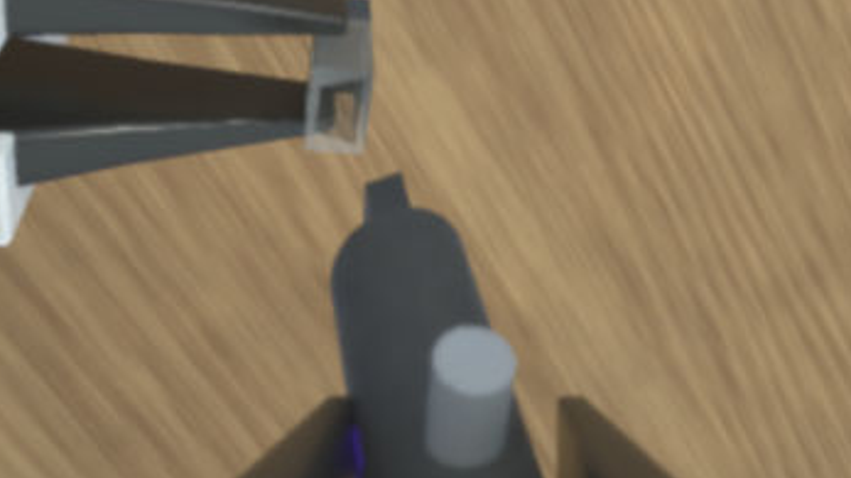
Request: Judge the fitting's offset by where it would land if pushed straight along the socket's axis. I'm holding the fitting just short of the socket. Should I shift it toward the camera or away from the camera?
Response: I should shift it toward the camera.
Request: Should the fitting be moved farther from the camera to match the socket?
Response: No
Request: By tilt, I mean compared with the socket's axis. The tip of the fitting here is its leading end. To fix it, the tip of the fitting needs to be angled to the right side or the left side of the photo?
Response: It needs to be angled to the right side.
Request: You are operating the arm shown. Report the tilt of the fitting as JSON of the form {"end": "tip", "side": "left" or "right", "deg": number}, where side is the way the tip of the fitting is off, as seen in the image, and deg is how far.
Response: {"end": "tip", "side": "left", "deg": 7}
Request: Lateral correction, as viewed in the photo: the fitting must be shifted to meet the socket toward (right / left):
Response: Left
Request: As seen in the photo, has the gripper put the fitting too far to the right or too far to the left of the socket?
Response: It has put it too far to the right.
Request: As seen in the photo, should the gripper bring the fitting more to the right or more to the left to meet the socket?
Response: It should bring it more to the left.
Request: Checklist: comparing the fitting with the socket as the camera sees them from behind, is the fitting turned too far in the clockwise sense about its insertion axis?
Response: No
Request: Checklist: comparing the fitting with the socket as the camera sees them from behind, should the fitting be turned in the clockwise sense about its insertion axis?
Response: Yes
